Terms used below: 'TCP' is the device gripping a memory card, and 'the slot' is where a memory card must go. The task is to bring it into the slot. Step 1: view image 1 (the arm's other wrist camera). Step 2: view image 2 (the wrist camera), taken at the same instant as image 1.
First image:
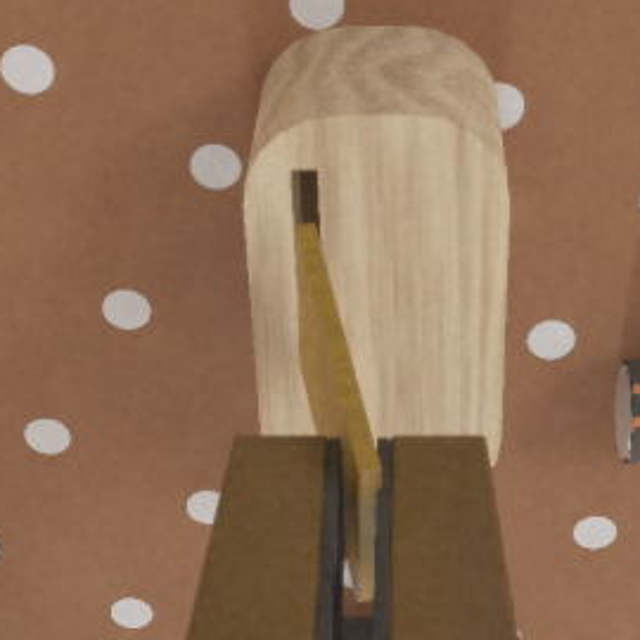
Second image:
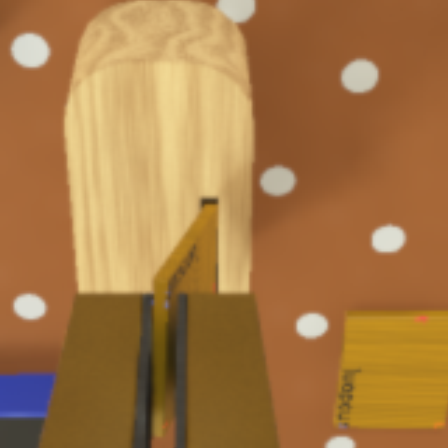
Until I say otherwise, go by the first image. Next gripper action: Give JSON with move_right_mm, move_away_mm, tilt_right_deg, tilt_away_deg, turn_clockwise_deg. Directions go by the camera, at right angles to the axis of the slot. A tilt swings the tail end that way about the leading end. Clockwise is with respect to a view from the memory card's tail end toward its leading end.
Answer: {"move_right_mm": -0.1, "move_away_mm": -1.0, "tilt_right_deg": -15, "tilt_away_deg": -14, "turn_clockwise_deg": 0}
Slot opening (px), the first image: [308, 264]
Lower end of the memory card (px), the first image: [306, 296]
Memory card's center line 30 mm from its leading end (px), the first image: [364, 523]
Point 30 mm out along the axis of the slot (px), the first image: [291, 432]
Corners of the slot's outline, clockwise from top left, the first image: [289, 169], [317, 169], [325, 352], [300, 352]
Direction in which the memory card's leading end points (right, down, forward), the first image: [-0.23, -0.73, 0.65]
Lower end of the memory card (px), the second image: [209, 272]
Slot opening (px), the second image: [209, 258]
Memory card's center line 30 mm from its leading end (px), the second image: [162, 353]
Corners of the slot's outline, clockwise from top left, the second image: [200, 197], [218, 197], [218, 314], [201, 314]
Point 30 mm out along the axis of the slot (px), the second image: [211, 384]
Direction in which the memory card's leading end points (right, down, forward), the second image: [0.23, -0.28, 0.93]
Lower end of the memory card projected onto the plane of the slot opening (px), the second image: [209, 253]
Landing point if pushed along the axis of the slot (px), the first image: [308, 272]

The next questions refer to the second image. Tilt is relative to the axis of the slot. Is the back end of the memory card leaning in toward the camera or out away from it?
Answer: toward
